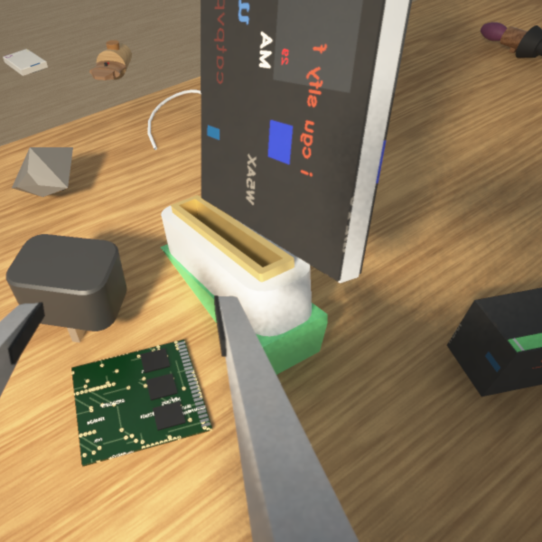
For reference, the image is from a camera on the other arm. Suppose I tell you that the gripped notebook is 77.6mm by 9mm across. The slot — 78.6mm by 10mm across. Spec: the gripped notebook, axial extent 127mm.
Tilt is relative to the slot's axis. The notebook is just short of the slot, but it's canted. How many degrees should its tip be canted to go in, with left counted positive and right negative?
-9°
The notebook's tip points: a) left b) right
a
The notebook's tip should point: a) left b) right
b
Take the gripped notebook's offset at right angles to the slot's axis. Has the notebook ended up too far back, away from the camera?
No
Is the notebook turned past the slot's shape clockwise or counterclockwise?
counterclockwise
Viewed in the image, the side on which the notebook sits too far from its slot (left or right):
Right
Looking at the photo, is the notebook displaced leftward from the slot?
No
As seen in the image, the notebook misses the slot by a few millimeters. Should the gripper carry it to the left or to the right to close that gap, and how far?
To the left, 16.9 mm
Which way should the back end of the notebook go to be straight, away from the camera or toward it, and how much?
Toward the camera, 5 degrees.
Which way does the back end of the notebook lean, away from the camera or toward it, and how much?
Away from the camera, 5 degrees.
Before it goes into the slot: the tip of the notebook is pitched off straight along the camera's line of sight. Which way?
Toward the lens
